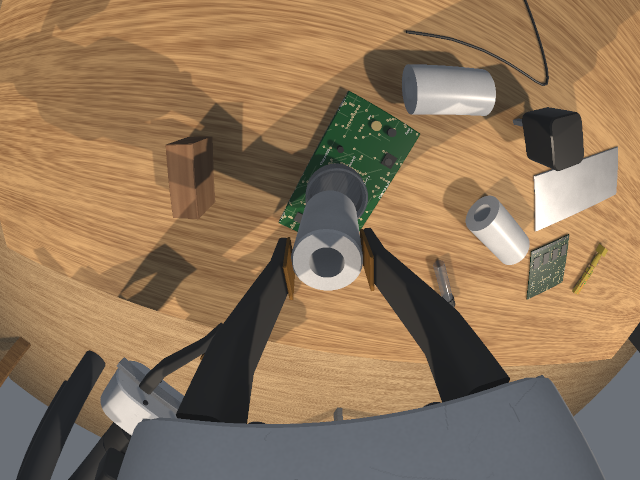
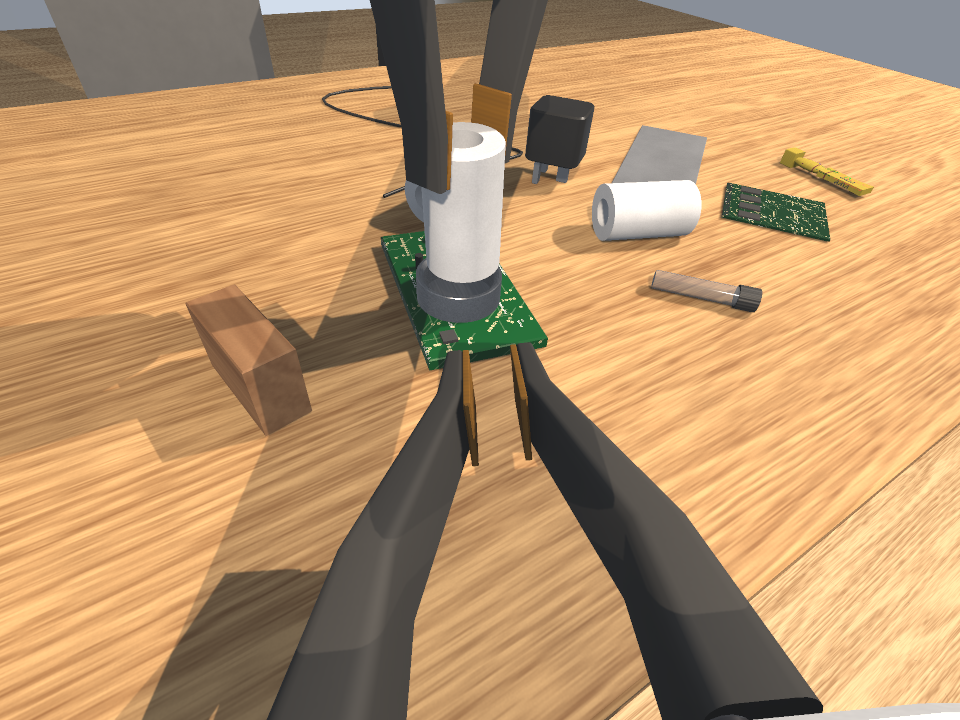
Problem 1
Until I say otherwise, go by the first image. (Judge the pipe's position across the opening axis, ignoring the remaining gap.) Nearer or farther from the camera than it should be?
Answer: farther
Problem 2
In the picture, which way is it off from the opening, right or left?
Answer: left
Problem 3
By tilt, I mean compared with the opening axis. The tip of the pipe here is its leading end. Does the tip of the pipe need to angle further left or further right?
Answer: Further left
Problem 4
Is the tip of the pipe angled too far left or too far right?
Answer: Too far right
